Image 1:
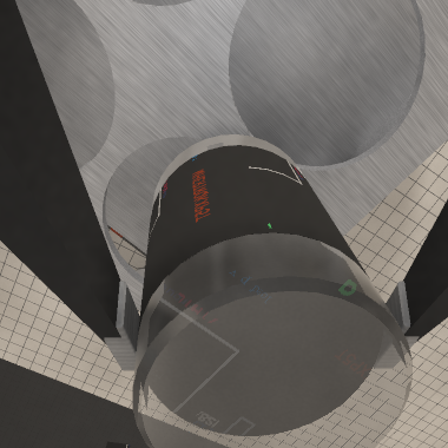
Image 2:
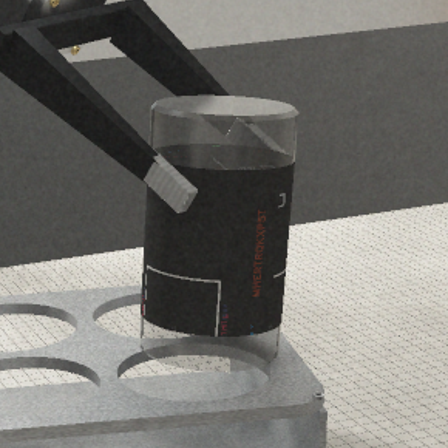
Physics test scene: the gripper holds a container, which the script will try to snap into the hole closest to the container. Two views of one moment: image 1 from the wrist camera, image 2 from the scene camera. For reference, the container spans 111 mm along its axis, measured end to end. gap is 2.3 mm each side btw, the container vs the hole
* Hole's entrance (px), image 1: (188, 225)
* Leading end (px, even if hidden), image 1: (232, 217)
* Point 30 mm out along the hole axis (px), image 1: (182, 257)
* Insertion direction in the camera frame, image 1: [-0.04, -0.58, 0.81]
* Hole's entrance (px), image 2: (193, 370)
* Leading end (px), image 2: (208, 350)
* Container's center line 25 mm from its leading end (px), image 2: (211, 297)
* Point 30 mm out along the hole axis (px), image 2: (192, 307)
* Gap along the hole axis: 3 mm
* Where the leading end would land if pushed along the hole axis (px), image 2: (208, 356)
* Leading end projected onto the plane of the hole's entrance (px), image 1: (232, 214)

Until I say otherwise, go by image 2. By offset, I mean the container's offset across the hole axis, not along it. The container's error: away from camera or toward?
Away from the camera.

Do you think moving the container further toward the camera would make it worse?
No

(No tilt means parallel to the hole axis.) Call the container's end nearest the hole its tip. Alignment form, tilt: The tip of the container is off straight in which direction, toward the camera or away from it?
The tip is off straight by 4° toward the camera.

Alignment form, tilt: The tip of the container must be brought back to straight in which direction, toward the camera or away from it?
The tip must be brought back 4° away from the camera.

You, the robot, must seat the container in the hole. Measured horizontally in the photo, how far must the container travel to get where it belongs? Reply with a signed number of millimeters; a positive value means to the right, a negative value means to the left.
-7 mm

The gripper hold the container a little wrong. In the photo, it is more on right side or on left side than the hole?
Right side

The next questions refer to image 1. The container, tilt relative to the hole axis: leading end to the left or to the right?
Left
